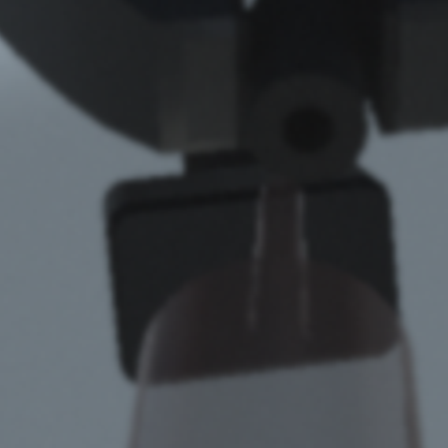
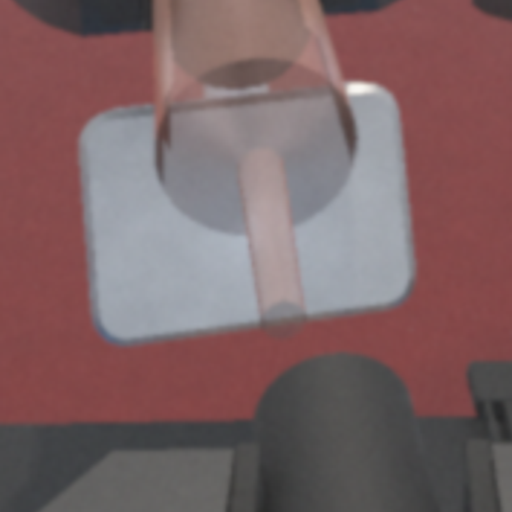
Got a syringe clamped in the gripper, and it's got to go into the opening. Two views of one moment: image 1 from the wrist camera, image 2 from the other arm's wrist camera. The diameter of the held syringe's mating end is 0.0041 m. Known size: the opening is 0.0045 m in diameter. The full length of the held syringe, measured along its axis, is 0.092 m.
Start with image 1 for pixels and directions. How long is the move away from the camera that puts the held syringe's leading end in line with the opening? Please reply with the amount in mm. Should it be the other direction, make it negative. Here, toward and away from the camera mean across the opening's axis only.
-0.7

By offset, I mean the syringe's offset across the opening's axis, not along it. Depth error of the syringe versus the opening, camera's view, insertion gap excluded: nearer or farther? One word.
farther

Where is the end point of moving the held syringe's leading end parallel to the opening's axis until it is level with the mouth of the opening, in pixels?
x=279, y=139

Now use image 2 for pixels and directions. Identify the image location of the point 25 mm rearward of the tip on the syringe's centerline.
x=255, y=137

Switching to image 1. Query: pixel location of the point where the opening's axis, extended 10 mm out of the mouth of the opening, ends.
x=312, y=186

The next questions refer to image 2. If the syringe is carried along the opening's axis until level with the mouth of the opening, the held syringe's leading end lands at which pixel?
x=294, y=414

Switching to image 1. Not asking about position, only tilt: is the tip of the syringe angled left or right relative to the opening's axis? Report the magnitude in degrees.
2° right

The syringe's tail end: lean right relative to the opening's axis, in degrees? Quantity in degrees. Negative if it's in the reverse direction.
-2

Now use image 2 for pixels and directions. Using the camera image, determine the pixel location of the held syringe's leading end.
x=283, y=320

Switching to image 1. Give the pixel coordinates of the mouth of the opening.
x=308, y=129

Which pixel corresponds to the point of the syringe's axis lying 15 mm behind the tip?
x=278, y=301

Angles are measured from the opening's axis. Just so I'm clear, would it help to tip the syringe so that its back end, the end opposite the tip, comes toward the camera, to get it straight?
Yes

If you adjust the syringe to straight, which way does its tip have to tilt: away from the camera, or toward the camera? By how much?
Away from the camera, 2 degrees

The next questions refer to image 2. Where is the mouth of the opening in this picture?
x=333, y=420

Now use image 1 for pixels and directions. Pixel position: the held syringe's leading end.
x=281, y=192

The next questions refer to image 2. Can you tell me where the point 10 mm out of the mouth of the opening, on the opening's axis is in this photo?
x=318, y=321

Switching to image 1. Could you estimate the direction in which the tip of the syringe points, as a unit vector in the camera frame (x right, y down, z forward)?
[0.00, -0.47, 0.88]
